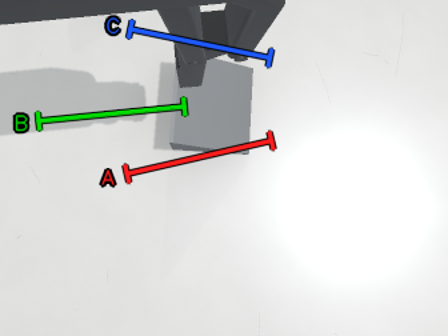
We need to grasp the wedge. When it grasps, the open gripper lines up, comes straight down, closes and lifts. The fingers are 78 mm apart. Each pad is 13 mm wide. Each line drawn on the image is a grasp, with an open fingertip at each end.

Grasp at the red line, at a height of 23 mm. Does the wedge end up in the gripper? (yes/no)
no
